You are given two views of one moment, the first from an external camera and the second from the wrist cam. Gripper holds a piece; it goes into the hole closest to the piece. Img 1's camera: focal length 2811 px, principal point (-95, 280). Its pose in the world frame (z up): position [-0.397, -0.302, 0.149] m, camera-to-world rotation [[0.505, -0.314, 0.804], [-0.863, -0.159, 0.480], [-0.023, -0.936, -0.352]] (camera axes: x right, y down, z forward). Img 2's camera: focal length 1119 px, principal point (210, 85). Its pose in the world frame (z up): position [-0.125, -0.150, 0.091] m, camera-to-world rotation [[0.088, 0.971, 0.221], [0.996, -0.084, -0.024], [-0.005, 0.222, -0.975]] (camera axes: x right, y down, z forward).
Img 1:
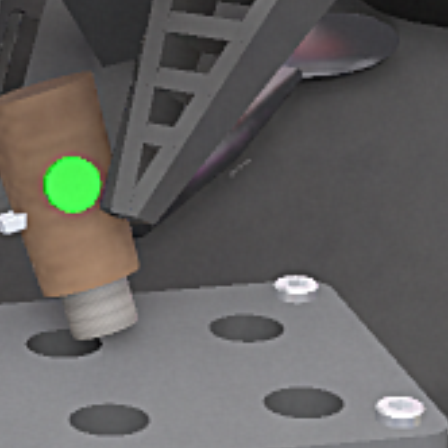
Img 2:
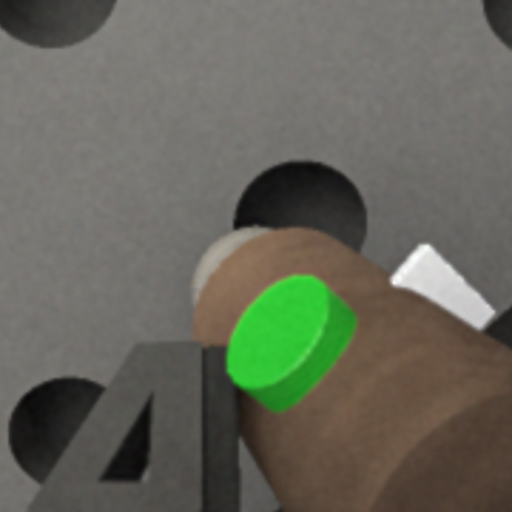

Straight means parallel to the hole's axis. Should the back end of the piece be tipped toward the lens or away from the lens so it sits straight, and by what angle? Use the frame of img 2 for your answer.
Toward the lens, 3.1°
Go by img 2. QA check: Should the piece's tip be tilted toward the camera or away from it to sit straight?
The tip should be tilted 3.1° away from the camera.
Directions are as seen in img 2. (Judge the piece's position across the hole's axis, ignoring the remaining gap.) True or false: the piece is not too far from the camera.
False
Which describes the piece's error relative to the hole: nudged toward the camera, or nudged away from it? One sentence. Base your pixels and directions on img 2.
It's nudged away from the camera.
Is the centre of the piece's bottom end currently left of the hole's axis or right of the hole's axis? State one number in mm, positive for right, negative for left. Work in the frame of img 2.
-4.5
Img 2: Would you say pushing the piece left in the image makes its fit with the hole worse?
Yes
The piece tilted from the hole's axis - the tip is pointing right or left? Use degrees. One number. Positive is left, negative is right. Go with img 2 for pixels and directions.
+19.7
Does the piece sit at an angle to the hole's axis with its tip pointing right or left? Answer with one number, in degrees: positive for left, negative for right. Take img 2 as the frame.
+19.7
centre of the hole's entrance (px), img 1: (64, 343)
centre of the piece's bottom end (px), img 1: (106, 328)
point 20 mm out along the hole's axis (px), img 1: (63, 197)
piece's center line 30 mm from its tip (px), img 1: (38, 108)
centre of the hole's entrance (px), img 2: (300, 224)
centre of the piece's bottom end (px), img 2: (246, 282)
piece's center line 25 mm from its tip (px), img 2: (421, 461)
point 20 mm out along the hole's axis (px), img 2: (326, 346)
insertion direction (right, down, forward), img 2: [0.00, -0.22, 0.97]
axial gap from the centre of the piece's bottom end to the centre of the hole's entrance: 1.6 mm
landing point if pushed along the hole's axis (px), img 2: (246, 274)
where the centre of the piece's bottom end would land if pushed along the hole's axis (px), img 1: (106, 340)
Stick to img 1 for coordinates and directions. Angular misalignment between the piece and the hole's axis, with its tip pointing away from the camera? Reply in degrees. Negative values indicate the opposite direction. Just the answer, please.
-11.1
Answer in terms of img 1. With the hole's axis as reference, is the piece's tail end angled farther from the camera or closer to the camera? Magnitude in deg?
farther, 11.1 degrees
